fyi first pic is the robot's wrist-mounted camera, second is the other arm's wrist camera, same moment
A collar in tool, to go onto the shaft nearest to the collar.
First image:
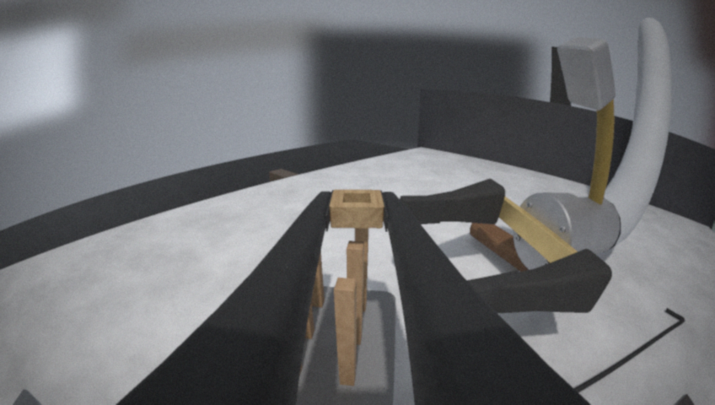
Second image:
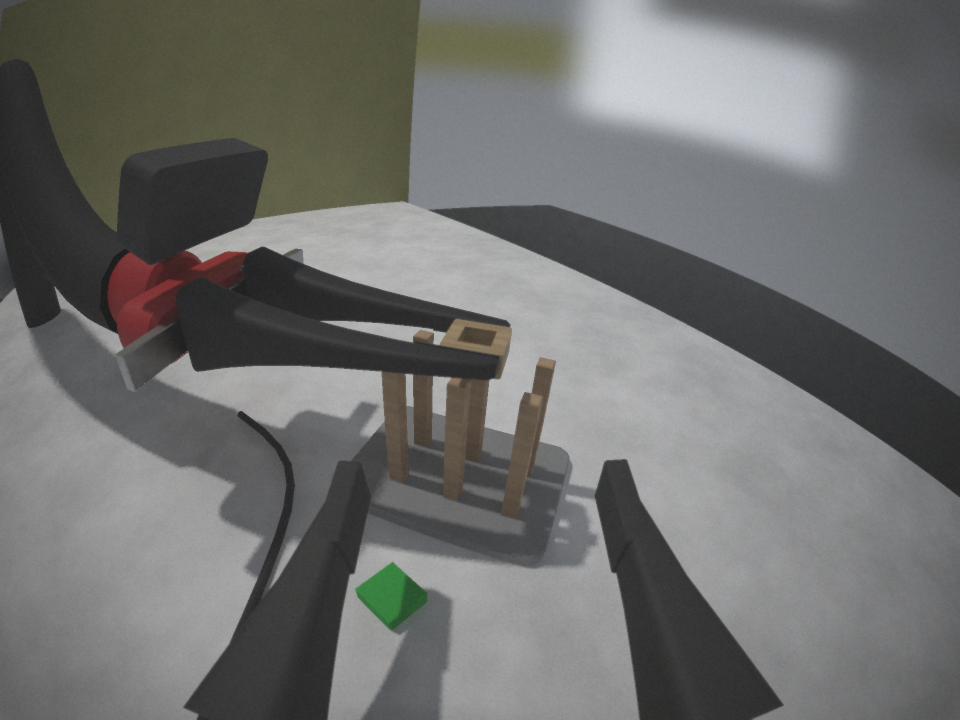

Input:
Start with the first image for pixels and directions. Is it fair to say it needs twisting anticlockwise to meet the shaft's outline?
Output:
No
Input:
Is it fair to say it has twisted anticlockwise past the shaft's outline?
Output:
Yes
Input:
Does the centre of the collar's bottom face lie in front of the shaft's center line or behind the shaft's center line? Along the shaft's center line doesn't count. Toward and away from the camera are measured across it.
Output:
behind
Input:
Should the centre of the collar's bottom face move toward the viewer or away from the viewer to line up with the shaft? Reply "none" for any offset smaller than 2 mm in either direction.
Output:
toward
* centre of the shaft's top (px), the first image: (355,244)
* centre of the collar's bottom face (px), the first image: (356,217)
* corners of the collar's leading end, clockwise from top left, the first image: (334,208), (379,208), (383,228), (330,228)
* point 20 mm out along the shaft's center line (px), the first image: (355,201)
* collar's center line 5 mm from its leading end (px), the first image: (356,207)
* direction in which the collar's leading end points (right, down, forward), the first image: [-0.01, 0.93, 0.37]
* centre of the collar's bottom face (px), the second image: (475,359)
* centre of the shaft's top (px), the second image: (459,380)
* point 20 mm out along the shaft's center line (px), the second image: (462,332)
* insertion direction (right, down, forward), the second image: [-0.08, 0.86, 0.51]
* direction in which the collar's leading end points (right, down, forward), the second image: [-0.08, 0.86, 0.51]
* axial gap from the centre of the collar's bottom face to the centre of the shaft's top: 10.4 mm
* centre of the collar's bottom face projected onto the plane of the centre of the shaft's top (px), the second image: (473,383)
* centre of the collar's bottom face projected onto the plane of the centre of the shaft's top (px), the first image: (356,238)
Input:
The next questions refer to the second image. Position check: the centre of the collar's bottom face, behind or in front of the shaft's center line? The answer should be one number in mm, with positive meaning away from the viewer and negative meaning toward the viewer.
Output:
-1.5
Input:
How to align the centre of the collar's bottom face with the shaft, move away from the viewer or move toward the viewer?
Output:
away
